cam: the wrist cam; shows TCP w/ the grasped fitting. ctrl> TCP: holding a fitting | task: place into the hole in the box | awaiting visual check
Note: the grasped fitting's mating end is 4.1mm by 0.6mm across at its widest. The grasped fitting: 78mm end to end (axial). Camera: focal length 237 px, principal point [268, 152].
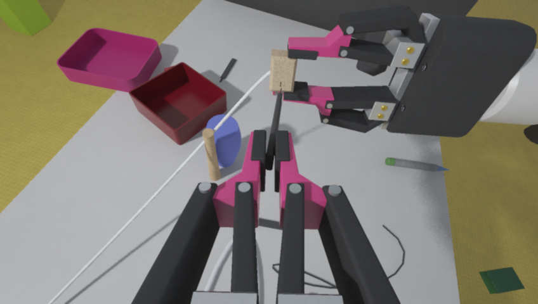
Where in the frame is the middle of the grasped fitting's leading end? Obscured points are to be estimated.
[281, 90]

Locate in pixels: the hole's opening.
[280, 84]

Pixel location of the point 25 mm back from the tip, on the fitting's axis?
[278, 108]

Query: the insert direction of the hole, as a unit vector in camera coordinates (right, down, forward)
[0.02, -0.68, 0.73]

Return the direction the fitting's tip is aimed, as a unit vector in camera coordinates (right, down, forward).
[0.12, -0.67, 0.74]

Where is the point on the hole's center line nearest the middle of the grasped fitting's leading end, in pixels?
[280, 92]

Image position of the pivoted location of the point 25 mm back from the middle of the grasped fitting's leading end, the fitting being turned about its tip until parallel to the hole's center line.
[281, 108]

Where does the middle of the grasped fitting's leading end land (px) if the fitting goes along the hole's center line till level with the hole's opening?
[280, 82]

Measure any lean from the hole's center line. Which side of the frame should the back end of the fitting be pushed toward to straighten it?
Right

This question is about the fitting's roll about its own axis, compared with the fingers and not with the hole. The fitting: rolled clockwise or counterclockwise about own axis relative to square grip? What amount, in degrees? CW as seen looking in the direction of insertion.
Unclear from this view: probably between 27.0° clockwise and 22.0° counterclockwise. I'd look again from closer, or from another side.

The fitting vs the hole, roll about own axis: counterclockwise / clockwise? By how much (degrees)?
Unclear from this view: somewhere between 33.0° clockwise and 16.0° counterclockwise. I'd look again from closer, or from another side.

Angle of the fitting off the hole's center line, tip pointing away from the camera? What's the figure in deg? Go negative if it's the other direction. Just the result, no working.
1.0

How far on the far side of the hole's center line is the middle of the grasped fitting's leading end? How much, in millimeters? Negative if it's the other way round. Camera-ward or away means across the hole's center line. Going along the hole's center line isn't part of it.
-1.6

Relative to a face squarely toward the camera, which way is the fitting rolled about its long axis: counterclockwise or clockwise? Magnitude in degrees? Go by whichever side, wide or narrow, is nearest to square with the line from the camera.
Can't tell exactly from this view: somewhere between 25.0° clockwise and 24.0° counterclockwise. I'd look again from closer, or from another side.

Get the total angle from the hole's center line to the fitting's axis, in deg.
5.5
